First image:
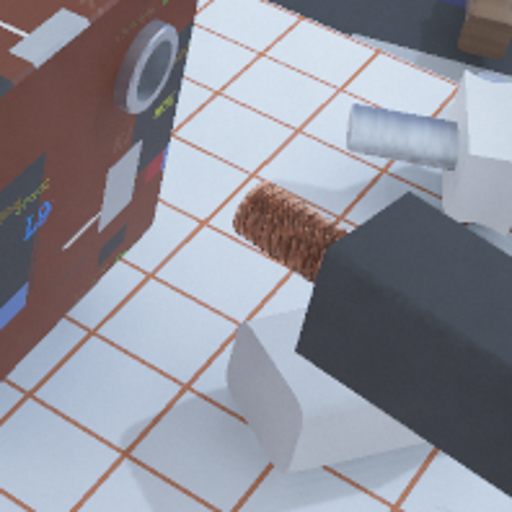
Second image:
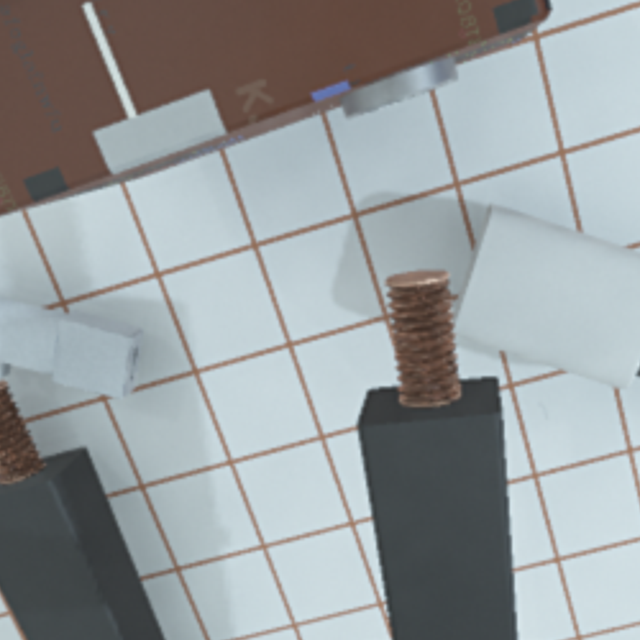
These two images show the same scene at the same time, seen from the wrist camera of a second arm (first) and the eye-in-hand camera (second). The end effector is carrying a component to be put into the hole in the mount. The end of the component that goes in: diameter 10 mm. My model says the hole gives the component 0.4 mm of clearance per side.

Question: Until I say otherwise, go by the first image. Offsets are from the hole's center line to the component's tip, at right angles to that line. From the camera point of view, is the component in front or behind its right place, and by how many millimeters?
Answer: Behind, 2 mm
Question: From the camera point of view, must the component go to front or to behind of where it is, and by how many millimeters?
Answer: To front, 2 mm
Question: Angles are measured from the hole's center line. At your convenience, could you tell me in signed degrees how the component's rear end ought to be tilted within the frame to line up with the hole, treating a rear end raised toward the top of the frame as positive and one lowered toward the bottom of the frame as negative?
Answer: +7°
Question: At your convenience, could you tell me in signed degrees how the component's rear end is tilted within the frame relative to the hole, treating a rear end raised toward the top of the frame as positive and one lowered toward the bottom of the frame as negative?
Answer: -7°
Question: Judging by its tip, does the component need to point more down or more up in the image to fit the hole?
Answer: down
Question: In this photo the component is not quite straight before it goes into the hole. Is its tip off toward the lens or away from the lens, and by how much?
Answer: Away from the lens, 10°
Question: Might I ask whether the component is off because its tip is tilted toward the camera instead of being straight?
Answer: No
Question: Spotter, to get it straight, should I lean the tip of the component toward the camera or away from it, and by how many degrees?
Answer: Toward the camera, 10°
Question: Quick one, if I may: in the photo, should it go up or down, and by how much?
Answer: Up, 13 mm
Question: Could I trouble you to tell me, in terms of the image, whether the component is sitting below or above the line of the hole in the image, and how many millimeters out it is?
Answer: Below, 13 mm
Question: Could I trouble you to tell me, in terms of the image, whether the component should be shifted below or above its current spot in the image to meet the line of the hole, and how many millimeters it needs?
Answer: Above, 13 mm
